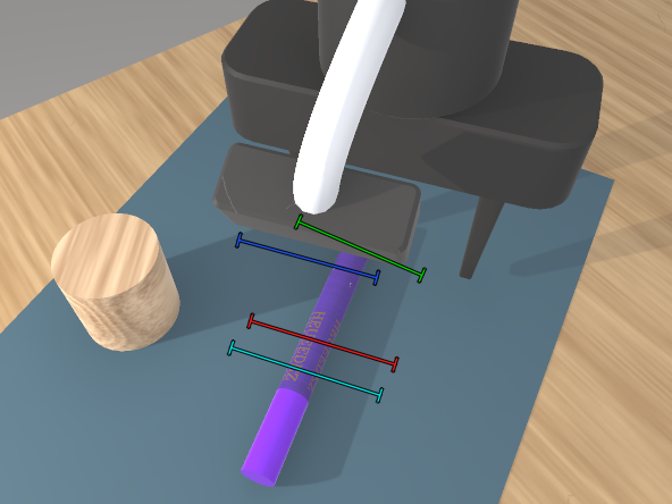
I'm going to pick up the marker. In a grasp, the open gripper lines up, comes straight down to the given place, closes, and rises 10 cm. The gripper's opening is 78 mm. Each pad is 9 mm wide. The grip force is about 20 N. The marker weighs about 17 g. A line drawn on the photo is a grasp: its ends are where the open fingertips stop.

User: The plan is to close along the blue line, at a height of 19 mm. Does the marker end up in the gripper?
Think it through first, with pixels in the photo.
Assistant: Open fingertips: (238, 240) and (376, 277)
Way in: clear.
Between the pads: nothing. They close 3 mm short of it.
Answer: No
